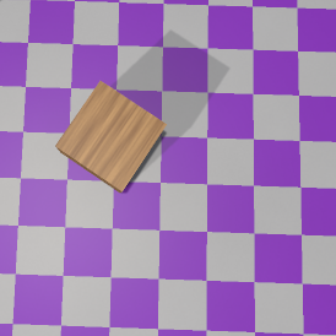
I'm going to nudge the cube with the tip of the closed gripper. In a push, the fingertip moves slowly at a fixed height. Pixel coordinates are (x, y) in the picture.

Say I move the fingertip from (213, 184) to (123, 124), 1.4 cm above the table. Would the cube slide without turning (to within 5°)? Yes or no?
No
